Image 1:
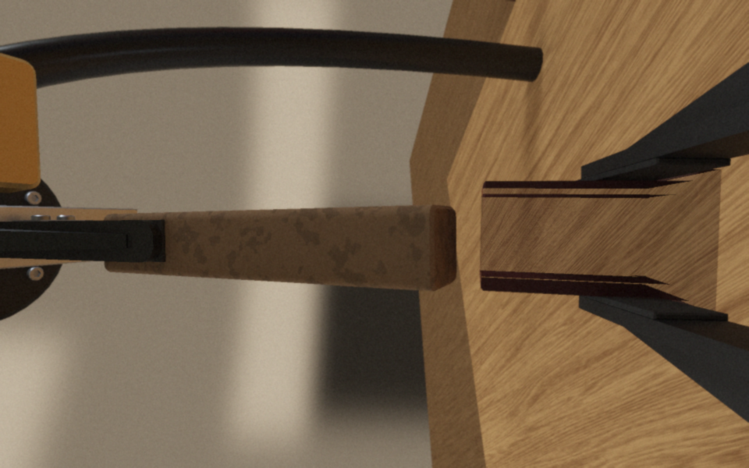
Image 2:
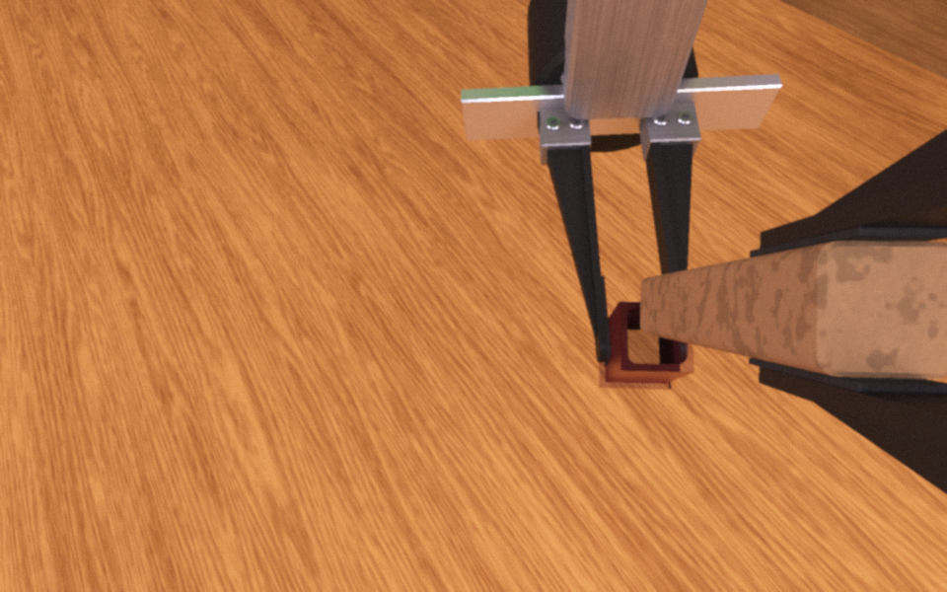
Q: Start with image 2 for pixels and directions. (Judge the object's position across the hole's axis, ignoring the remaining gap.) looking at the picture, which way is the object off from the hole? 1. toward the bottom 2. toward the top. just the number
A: 2

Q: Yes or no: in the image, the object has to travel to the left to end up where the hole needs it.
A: Yes

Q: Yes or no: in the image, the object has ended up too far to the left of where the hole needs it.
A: No

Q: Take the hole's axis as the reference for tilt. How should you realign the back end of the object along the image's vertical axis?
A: Tilt it up

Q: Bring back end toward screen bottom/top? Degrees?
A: Toward screen top, 13°
